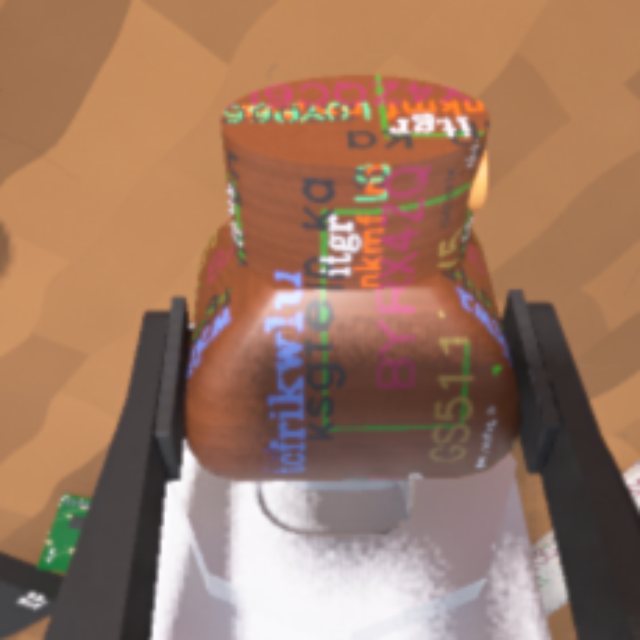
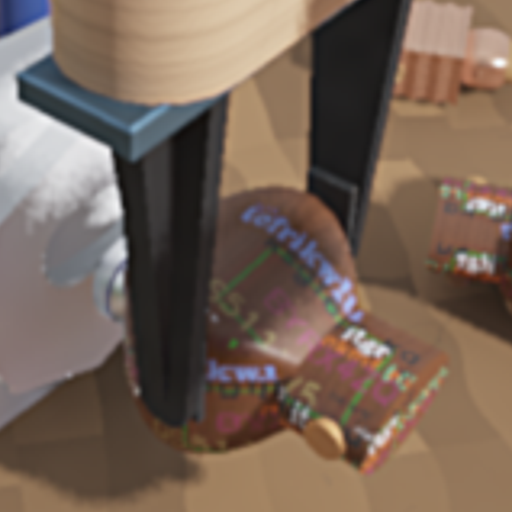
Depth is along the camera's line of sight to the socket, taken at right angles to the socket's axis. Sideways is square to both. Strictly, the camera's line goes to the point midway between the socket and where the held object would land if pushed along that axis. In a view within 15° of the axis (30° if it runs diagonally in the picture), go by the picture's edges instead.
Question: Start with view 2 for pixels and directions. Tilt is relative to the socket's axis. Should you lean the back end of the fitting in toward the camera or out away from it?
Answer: toward
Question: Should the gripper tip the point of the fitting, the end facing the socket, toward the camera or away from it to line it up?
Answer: Away from it
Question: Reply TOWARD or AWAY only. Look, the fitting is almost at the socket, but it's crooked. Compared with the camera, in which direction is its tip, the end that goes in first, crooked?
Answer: TOWARD
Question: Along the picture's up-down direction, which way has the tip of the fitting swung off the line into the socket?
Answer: Downward
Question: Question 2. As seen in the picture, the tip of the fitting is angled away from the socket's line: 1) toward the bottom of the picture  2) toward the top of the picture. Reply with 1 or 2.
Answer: 1
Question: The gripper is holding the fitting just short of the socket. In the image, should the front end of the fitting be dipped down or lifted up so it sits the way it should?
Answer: up
